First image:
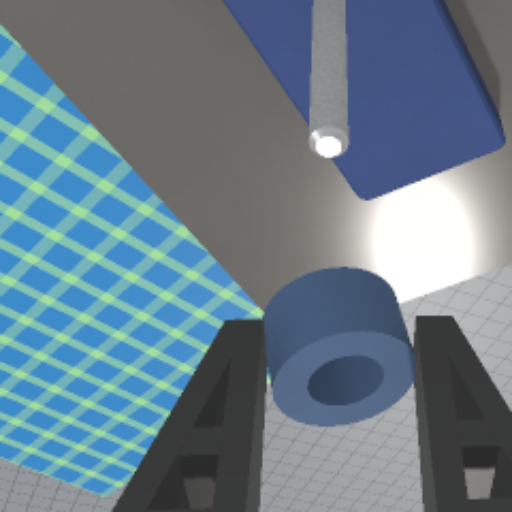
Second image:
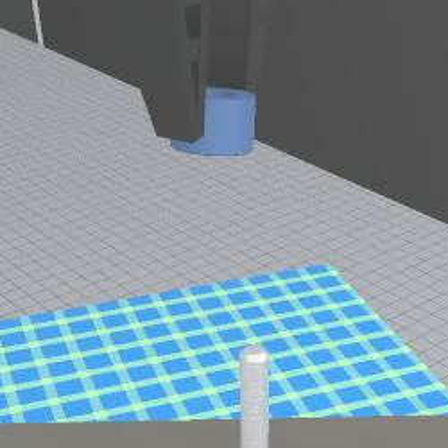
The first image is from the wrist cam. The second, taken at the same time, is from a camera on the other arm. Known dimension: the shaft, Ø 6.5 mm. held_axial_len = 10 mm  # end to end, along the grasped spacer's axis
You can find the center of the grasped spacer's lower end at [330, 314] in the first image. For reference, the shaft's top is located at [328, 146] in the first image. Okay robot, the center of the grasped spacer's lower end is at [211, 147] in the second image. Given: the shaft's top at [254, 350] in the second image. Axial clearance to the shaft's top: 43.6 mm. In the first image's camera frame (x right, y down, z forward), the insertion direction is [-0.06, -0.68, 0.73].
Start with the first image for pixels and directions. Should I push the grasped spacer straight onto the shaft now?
No. Tilt the grasped spacer's tail end 10° left, pivoting on its leading end. Move the grasped spacer 9.1 mm away from the camera. Then guide it straight on.
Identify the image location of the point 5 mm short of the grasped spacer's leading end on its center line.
[337, 346]
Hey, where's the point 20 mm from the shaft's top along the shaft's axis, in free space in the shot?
[328, 232]
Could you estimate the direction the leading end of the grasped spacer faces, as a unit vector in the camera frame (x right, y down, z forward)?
[-0.24, -0.65, 0.73]
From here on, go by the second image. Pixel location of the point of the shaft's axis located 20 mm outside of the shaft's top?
[253, 268]
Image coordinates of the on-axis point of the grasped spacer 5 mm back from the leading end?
[212, 120]
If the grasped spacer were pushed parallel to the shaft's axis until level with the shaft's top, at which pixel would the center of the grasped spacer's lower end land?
[218, 339]
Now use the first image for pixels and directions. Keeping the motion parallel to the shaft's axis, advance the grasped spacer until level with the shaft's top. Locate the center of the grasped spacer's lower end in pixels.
[330, 100]
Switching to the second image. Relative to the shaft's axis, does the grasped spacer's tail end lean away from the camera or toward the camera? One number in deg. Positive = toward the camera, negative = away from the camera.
-10
